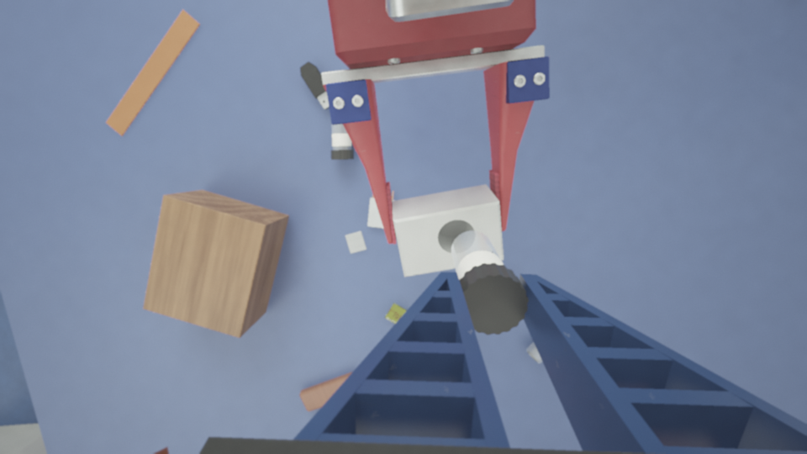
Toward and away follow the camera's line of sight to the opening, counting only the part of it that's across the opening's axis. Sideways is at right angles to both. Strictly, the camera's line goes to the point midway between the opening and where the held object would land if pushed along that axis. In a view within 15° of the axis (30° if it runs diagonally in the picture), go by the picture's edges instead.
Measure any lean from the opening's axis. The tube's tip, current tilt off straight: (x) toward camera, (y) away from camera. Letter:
y
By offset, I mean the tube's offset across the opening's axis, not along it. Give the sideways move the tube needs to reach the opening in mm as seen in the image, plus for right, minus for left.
-4 mm
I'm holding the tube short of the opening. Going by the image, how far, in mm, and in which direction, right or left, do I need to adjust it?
4 mm, left
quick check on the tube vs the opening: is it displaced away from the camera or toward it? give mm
toward the camera, 9 mm
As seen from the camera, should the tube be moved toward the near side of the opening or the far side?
far
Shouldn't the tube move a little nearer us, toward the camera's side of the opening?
No
